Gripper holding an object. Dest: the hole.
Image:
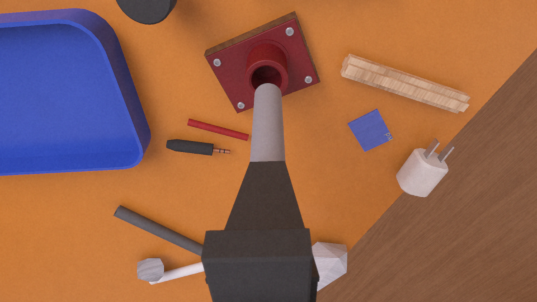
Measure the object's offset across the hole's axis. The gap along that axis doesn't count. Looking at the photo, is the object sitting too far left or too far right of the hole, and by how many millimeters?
Too far right, 0.9 mm

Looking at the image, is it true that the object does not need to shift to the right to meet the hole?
Yes

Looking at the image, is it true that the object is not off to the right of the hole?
No
